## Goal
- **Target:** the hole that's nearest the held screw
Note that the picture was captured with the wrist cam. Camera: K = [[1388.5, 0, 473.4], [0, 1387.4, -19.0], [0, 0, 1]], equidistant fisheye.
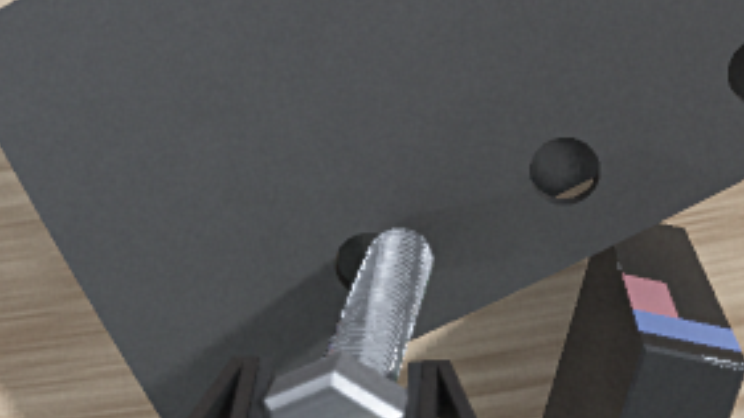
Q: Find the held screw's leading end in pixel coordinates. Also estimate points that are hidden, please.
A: (401,257)
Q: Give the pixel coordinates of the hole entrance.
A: (369,265)
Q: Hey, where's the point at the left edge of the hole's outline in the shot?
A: (335,259)
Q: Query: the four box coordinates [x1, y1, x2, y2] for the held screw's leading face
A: [369, 227, 432, 286]
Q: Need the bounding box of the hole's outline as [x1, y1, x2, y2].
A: [335, 232, 404, 297]
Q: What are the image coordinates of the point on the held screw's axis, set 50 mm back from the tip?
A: (346,405)
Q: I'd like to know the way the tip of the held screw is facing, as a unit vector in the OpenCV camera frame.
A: [0.08, -0.17, 0.98]
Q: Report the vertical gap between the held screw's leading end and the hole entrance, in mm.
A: 5.1 mm
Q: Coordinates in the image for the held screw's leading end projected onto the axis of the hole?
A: (367,276)
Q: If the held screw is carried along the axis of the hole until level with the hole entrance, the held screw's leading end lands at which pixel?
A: (402,246)
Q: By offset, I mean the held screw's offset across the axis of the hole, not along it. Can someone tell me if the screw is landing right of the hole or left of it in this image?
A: It's landing right of it.
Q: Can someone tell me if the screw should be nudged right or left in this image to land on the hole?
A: It should be nudged left.
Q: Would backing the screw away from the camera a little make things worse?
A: No
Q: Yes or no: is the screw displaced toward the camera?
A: Yes
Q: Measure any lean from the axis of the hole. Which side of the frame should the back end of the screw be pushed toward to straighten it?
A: Right
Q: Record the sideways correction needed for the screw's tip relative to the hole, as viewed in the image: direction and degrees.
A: Left, 4°
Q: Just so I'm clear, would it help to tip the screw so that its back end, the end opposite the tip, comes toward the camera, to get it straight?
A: Yes
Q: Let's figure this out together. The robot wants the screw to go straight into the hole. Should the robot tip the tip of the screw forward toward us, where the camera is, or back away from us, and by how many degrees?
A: Back away from us, 2 degrees.
